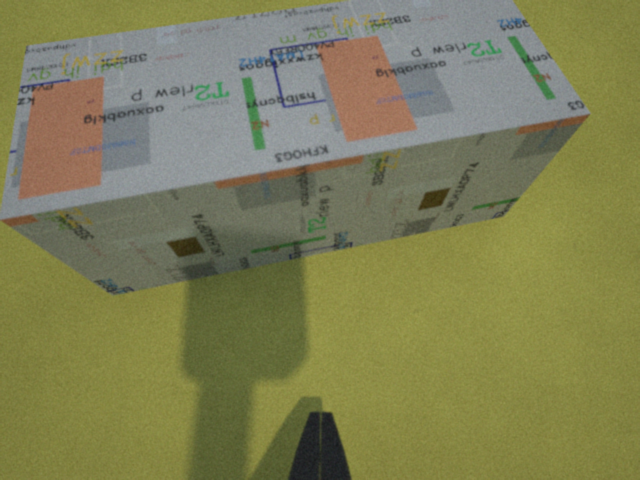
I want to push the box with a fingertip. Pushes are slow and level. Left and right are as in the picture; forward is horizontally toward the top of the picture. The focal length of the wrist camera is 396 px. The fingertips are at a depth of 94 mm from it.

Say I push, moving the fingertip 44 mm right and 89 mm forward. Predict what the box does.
It slides, and turns counterclockwise by about 20° (seen from above).

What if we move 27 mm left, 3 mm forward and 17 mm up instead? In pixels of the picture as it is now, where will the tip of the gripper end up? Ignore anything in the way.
(189, 403)
